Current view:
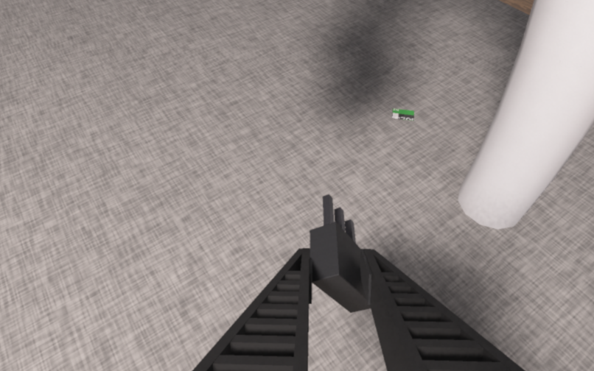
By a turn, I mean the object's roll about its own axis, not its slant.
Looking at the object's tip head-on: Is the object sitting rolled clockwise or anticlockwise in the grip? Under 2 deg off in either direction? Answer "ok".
clockwise
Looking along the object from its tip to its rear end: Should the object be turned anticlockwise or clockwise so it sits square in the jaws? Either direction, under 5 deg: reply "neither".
anticlockwise
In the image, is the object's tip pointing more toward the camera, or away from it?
away
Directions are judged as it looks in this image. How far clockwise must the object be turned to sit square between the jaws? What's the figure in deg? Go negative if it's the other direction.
30.3
